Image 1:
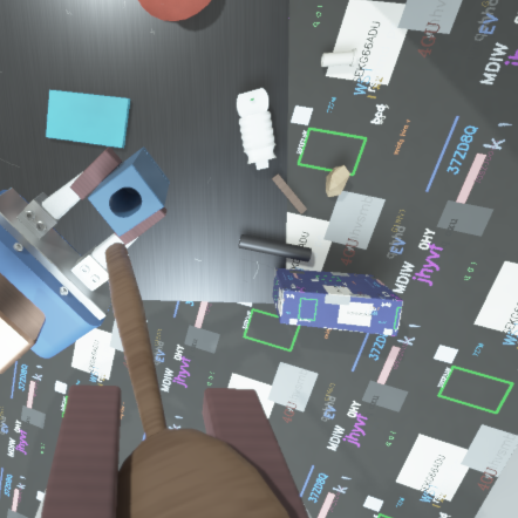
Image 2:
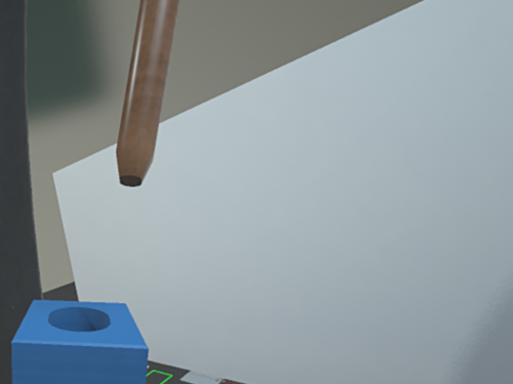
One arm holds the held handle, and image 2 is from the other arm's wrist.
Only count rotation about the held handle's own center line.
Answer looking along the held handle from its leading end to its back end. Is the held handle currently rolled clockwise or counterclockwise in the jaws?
Clockwise

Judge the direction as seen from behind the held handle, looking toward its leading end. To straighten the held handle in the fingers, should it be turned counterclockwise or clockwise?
Clockwise

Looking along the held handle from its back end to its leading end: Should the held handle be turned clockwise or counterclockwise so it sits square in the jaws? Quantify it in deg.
Clockwise, 27°

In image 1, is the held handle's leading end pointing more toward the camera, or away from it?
Away

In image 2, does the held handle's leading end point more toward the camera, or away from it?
Toward

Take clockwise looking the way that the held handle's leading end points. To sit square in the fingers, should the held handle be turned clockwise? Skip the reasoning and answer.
Yes
